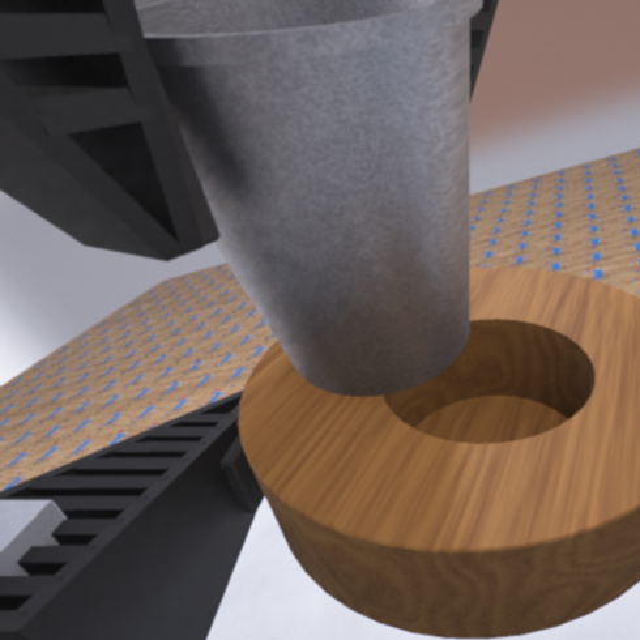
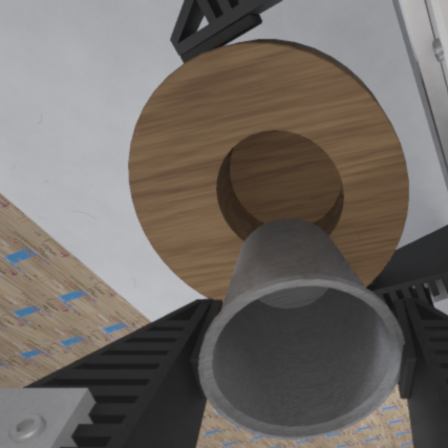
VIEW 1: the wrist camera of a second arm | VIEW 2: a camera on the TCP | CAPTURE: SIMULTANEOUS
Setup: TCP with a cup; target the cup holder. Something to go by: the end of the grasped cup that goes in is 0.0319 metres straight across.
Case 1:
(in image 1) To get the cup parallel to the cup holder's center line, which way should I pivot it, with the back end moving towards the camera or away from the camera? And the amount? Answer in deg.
9° away

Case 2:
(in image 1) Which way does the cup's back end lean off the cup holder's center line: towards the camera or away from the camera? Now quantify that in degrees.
9° towards
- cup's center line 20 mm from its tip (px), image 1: (353, 232)
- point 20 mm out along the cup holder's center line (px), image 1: (483, 263)

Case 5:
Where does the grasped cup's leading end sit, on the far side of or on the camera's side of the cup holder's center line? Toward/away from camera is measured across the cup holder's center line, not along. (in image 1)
far side

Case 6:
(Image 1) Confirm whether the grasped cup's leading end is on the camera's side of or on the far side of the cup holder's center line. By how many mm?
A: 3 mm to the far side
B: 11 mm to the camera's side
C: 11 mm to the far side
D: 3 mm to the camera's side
C
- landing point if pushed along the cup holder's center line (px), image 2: (290, 261)
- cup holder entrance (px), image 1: (489, 371)
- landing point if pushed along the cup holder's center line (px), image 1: (385, 349)
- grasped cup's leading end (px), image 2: (289, 267)
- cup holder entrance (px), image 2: (280, 198)
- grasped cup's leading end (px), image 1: (382, 332)
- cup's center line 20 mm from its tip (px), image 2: (294, 299)

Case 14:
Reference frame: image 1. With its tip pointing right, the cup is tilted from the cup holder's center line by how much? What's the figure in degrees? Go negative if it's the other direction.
3
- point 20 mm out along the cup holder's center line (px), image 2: (273, 226)
